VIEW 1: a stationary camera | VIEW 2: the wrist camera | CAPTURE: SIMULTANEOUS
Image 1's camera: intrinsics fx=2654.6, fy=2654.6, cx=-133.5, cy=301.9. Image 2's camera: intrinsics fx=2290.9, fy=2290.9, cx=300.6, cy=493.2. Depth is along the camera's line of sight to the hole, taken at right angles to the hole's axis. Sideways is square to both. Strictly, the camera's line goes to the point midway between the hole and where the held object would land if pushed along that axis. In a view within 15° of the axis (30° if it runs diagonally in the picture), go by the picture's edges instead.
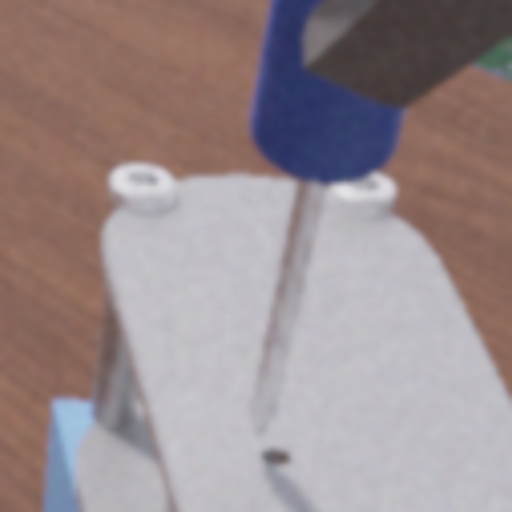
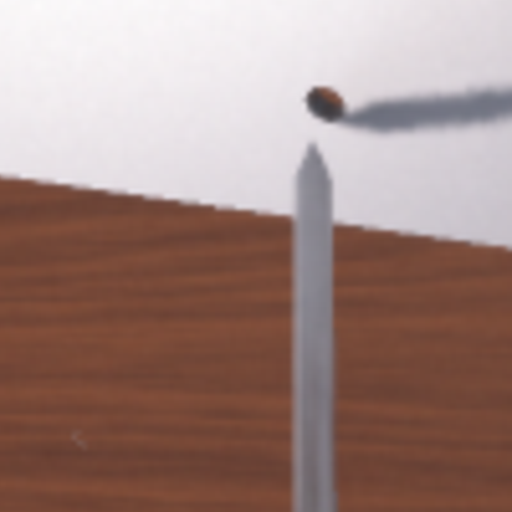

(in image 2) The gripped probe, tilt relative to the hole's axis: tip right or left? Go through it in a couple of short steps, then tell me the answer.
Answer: Tip at x=312, y=143
20 mm back along its center line: x=314, y=370
If it were straight, that would be at x=185, y=348
The difference has a component of 120.3 px right
At about 17.35 px/mm, that's 120.3 / 17.35 = 6.9 mm
Its back end leans asin(6.9 / 20) = 20° that way, so its tip points left
=> Left
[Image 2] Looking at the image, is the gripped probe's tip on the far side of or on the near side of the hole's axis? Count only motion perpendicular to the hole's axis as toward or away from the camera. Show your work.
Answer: Image 2: tip at x=312, y=143, hole at x=325, y=104
Image 1: tip at x=257, y=436, hole at x=276, y=456
Let g be the gap along the axis, d the offset away from image 2's camera, and s the offset to the right in image 2
s ≈ 0.6 mm
In image 2 it looks 2.5 mm out along the axis: 0.68 g + 0.73 d = 2.5
In image 1 it looks -1.9 mm across the axis (right is positive): -0.96 d - 0.28 s = -1.9
Solving: g = 1.7 mm, d = 1.8 mm
=> Far side
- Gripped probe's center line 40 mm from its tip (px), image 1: x=323, y=131
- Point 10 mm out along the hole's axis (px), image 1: x=292, y=359
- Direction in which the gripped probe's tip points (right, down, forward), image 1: [-0.01, 0.61, 0.79]
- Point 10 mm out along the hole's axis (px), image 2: x=265, y=200
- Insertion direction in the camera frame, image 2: [0.37, -0.69, 0.62]
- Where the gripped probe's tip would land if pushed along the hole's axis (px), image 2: x=322, y=127
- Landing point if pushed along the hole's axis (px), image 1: x=254, y=453
